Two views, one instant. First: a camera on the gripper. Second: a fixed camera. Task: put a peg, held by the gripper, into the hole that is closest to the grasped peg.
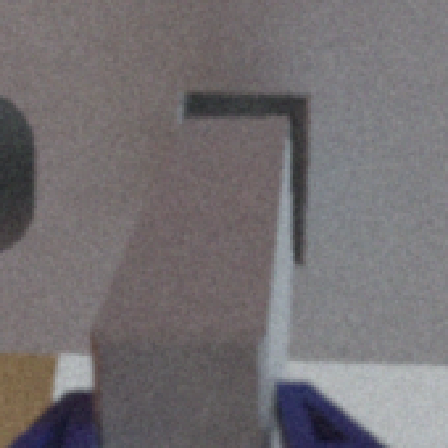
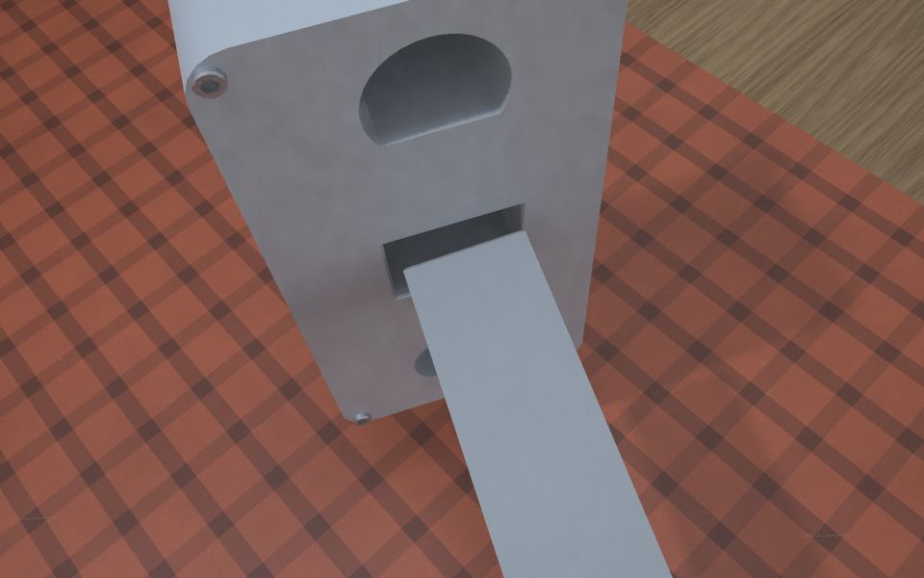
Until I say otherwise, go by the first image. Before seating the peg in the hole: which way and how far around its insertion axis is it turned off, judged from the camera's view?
counterclockwise 2.9°
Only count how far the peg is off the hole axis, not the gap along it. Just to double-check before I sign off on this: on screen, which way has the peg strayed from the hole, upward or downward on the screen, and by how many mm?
Downward, 1 mm
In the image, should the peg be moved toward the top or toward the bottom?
Top
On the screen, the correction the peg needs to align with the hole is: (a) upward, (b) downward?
(a) upward
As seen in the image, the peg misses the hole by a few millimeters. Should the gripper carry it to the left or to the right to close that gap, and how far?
To the right, 1 mm
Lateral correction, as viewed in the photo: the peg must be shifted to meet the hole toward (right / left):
Right
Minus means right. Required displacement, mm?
-1 mm
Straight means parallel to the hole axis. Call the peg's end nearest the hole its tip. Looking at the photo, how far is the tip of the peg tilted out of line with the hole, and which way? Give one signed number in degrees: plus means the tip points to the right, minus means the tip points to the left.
3.2°
